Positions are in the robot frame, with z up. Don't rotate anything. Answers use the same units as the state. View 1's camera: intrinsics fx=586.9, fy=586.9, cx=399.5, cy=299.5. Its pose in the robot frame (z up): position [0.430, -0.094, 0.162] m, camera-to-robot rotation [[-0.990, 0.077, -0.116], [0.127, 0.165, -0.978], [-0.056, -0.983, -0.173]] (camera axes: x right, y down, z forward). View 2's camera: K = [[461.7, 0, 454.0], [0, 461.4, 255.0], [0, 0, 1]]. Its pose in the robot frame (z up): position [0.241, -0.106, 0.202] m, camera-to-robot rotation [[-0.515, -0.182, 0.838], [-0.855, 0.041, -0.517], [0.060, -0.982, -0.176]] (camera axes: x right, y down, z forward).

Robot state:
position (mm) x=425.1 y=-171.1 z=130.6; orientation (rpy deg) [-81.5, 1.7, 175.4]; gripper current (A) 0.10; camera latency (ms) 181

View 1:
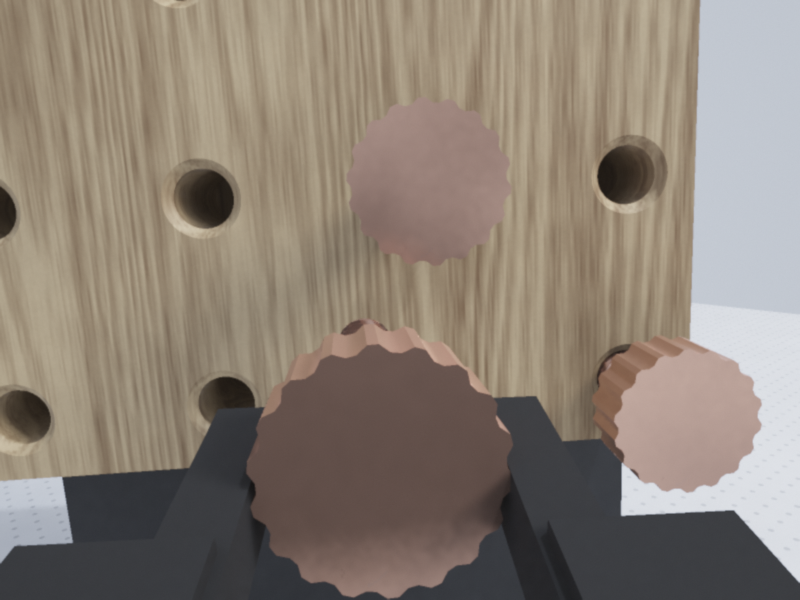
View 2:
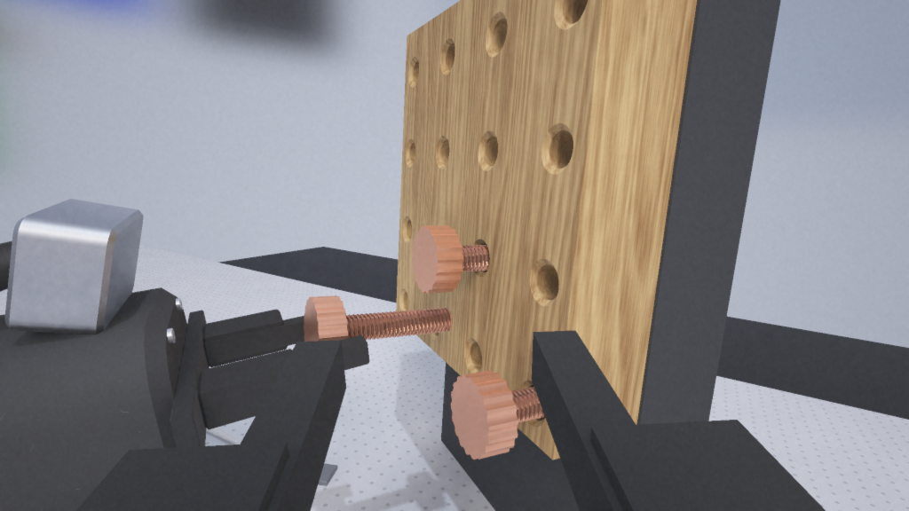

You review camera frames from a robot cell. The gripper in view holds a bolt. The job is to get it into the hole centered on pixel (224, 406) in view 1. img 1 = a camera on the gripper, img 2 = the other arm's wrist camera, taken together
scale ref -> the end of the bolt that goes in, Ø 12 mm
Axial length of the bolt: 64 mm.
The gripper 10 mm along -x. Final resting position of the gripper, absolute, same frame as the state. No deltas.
x=415.1 y=-171.1 z=130.6
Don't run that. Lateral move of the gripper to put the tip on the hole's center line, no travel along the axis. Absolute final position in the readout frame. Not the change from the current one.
x=458.4 y=-174.0 z=116.1
